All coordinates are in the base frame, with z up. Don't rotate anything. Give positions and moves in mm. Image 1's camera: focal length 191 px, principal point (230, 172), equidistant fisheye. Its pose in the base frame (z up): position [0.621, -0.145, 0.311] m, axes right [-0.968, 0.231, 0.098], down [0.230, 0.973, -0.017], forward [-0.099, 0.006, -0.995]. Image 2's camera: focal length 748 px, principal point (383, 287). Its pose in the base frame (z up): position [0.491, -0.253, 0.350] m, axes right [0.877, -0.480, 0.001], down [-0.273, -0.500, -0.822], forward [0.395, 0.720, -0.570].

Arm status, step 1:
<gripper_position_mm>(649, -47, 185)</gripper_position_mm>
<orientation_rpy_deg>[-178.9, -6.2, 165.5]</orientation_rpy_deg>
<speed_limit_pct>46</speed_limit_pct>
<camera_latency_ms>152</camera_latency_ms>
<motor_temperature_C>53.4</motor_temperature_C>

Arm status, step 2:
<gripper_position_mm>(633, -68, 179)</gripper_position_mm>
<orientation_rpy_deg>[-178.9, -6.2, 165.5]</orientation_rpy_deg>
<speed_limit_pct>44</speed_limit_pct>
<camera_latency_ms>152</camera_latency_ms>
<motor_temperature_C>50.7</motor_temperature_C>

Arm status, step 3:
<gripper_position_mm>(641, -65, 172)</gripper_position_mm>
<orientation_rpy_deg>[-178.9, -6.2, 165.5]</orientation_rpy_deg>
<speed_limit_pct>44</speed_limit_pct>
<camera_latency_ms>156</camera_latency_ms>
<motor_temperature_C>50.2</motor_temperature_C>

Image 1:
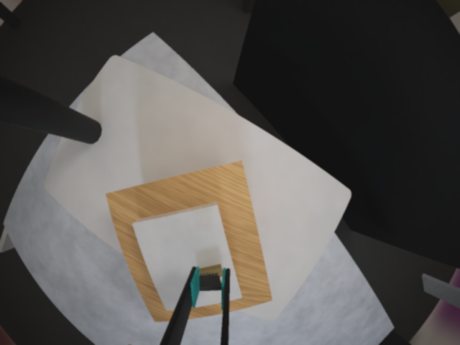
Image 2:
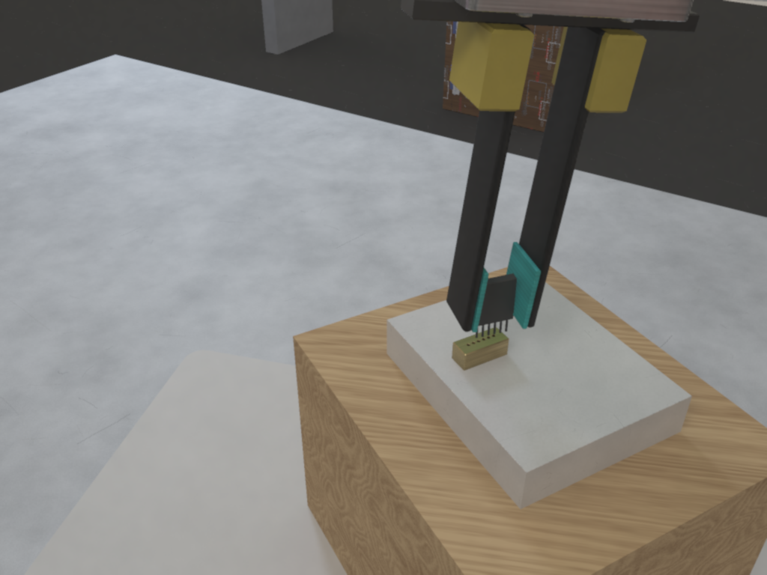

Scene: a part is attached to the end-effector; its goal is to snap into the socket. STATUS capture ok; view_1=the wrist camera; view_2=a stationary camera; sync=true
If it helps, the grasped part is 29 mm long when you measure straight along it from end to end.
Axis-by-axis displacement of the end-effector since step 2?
(8, 3, -7)
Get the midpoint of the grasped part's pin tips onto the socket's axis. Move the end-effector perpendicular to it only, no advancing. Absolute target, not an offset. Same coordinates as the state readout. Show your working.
Now at (641, -65, 172)
Move by (0, 6, 0)
x: 641 + 0 = 641
y: -65 + 6 = -59
z: 172 + 0 = 172
Answer: (641, -59, 172)
